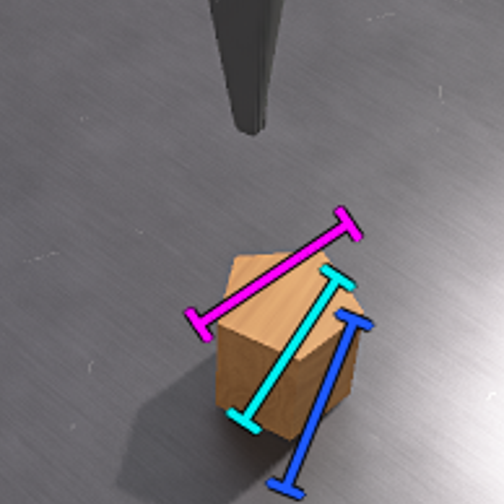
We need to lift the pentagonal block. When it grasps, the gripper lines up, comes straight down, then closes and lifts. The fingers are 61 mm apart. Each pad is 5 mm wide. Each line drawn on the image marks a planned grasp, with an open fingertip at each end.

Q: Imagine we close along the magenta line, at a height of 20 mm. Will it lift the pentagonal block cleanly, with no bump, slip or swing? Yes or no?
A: No
